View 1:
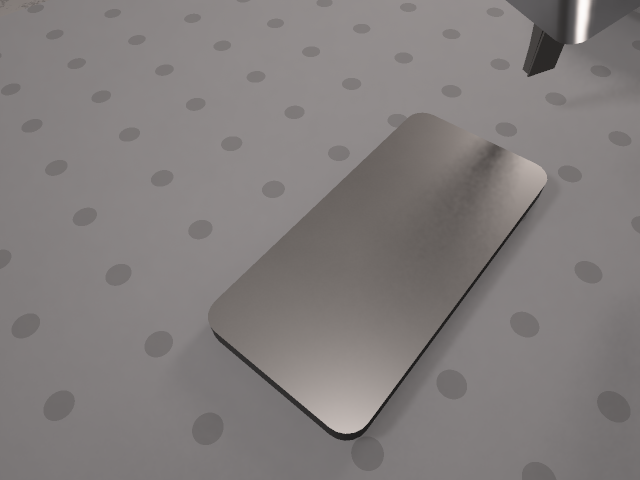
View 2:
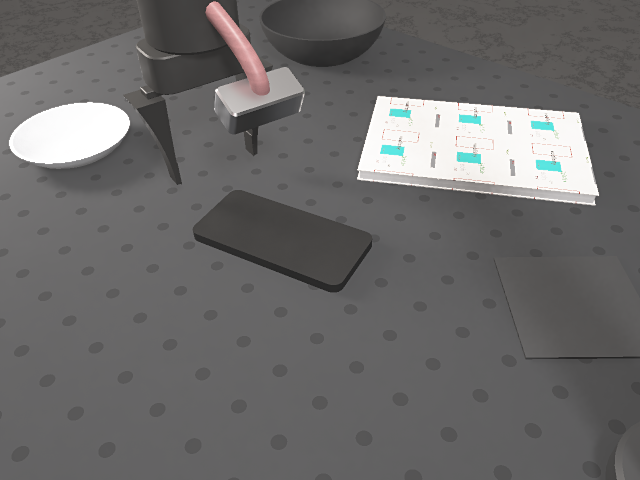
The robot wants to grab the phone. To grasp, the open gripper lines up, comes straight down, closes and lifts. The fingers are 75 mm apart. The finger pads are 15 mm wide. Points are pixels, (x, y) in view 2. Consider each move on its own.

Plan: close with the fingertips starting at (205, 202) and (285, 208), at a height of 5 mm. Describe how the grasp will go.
A finger hits the phone on the way in.

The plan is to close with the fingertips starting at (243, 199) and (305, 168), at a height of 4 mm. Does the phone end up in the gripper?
No
